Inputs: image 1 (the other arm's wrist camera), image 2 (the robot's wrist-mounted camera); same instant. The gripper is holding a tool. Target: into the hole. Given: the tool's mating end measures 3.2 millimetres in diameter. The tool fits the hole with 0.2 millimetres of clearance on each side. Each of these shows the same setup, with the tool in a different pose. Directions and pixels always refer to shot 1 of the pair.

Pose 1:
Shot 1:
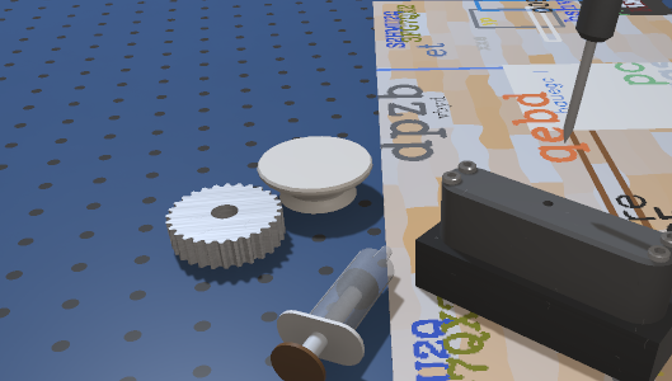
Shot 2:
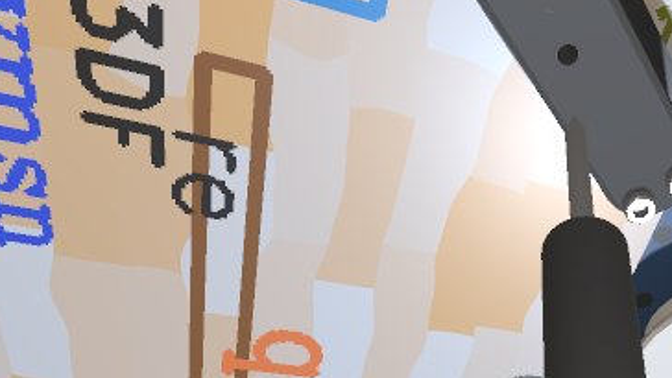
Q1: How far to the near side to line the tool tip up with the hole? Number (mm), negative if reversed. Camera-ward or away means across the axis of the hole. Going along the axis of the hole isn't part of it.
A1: 1

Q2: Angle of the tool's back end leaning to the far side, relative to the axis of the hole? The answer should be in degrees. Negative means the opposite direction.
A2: 3.2
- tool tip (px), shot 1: [564, 142]
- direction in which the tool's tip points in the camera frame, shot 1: [-0.14, 0.80, 0.59]

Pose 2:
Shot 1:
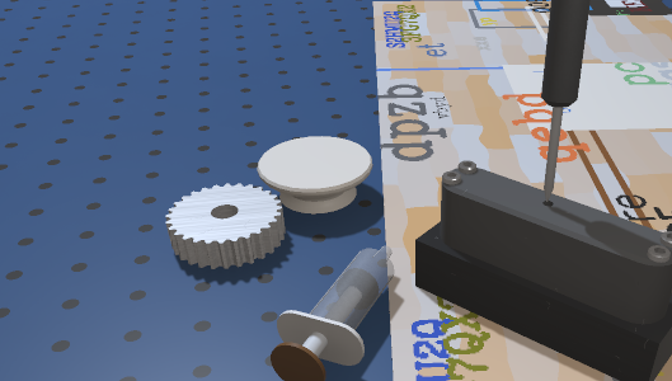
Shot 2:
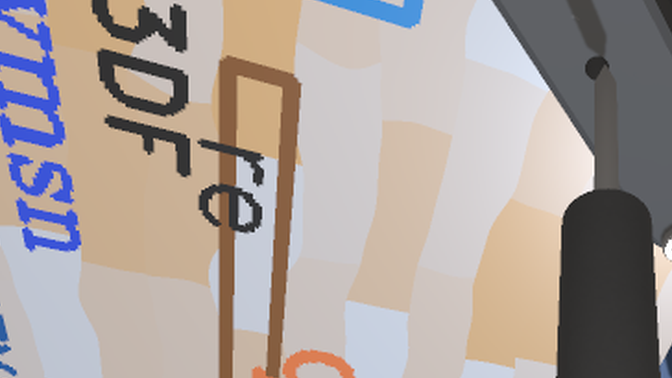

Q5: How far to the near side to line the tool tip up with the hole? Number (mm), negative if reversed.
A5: -1

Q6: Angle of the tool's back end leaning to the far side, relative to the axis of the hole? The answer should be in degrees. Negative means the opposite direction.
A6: 6.9
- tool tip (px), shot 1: [547, 201]
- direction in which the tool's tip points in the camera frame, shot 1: [-0.03, 0.85, 0.52]

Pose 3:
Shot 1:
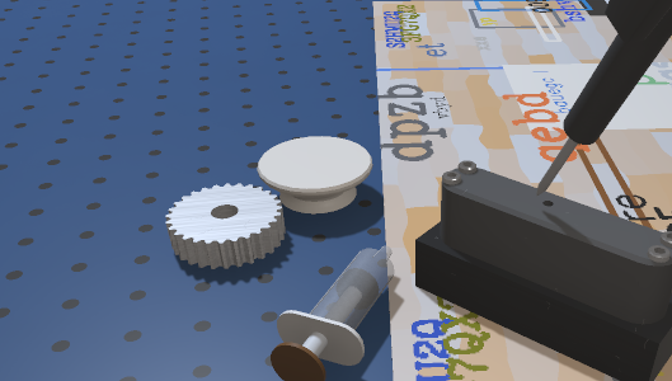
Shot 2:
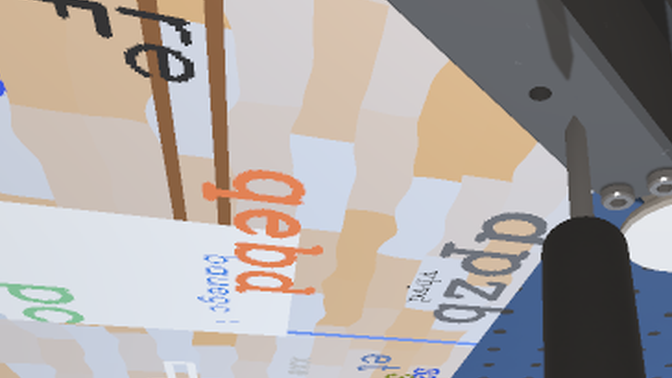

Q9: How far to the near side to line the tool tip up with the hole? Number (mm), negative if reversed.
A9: -3

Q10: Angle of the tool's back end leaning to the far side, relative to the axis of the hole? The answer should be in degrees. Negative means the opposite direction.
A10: -23.1
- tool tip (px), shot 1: [537, 195]
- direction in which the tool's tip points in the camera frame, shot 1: [-0.24, 0.42, 0.87]

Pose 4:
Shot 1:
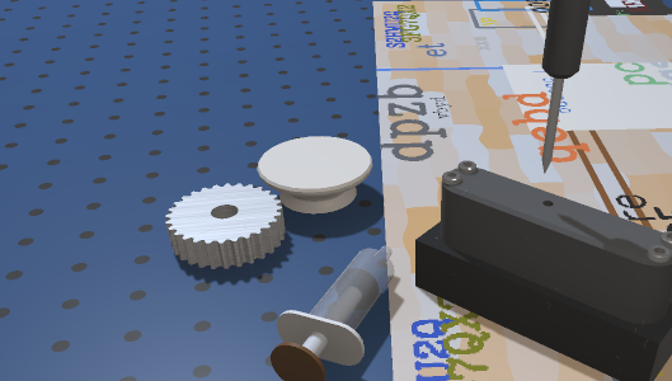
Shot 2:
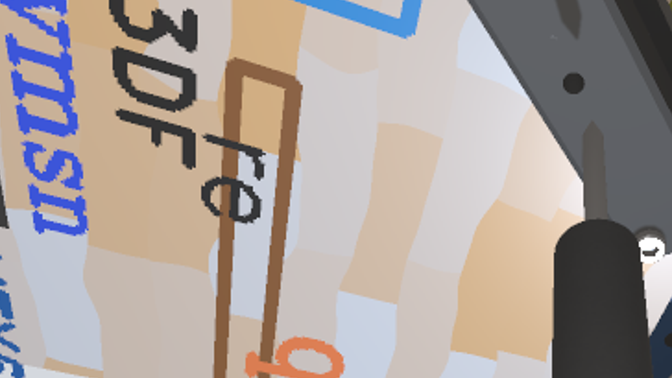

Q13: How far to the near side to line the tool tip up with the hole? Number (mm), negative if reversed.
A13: -1

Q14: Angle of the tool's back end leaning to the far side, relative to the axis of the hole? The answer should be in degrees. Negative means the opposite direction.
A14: 0.4
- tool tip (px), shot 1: [544, 173]
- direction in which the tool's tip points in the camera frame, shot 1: [-0.04, 0.79, 0.62]

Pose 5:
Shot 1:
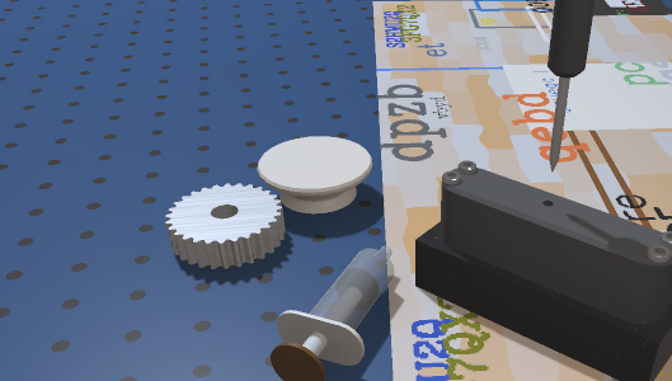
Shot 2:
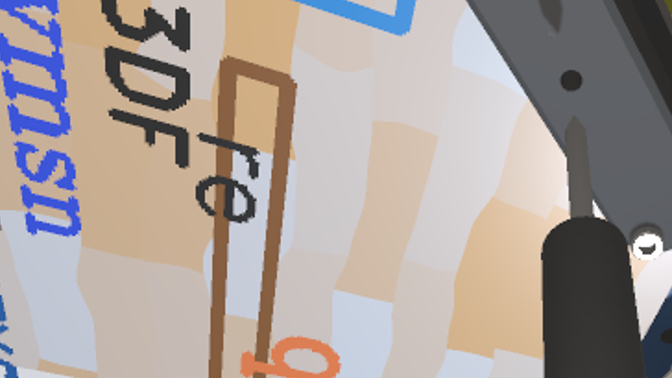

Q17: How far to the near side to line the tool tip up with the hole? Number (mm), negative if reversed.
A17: 0

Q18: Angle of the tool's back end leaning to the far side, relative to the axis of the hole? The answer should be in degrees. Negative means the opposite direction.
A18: 0.0
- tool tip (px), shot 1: [552, 171]
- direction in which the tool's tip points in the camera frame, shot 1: [-0.02, 0.78, 0.62]
